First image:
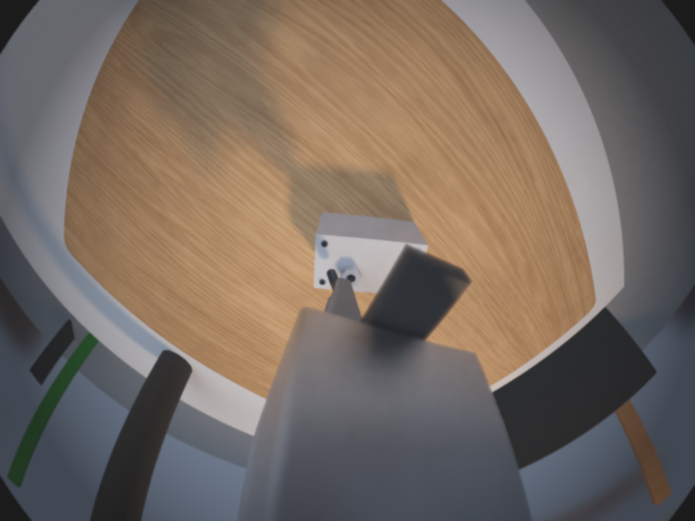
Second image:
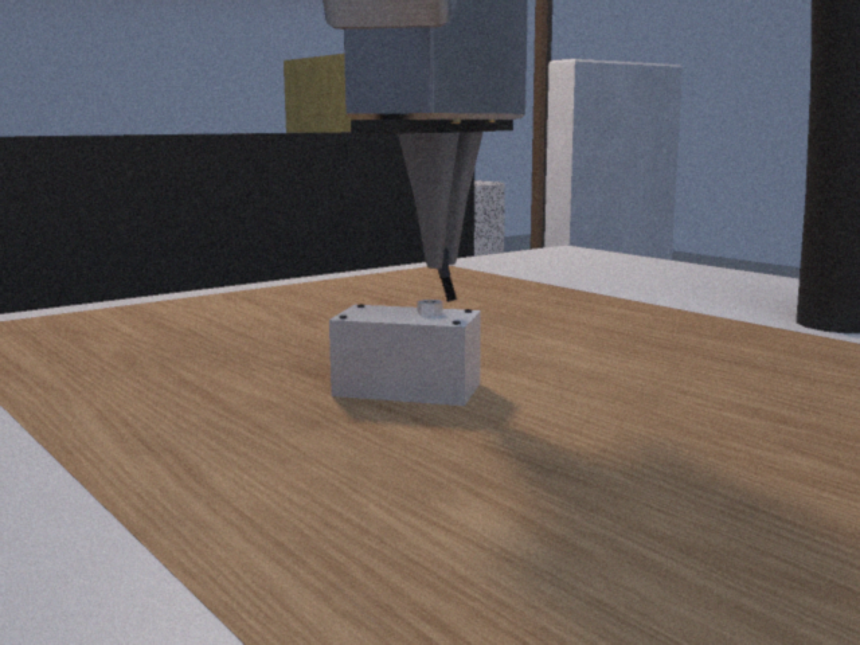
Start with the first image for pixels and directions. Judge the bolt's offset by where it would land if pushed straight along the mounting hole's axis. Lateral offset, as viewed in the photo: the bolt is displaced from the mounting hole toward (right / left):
Left
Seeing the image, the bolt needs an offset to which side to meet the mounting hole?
The right
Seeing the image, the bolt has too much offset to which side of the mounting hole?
The left
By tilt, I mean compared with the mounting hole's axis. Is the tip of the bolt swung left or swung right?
It's swung left.
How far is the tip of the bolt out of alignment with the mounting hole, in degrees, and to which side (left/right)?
16 degrees, left
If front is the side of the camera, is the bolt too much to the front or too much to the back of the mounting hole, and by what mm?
Too much to the front, 5 mm.
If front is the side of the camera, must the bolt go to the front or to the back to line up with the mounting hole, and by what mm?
To the back, 5 mm.
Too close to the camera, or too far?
Too close.
